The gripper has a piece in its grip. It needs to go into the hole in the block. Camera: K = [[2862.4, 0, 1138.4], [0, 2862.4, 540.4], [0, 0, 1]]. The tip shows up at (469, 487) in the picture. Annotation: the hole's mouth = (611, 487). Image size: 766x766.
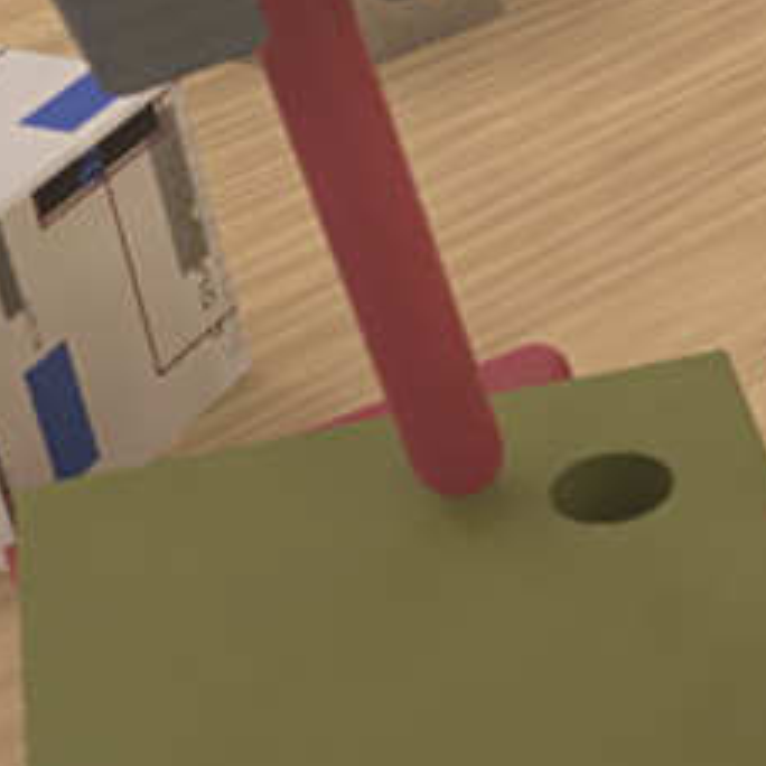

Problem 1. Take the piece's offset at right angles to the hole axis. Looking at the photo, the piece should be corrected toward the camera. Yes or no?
Yes
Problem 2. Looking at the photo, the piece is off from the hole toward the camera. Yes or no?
No
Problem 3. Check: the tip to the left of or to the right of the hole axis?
Left
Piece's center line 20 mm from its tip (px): (389, 264)
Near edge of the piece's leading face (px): (471, 499)
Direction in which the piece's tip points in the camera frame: [0.14, 0.78, 0.62]
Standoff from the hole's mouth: 0.2 mm
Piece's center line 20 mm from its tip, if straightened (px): (422, 257)
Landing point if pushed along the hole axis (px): (469, 489)
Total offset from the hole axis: 10.7 mm
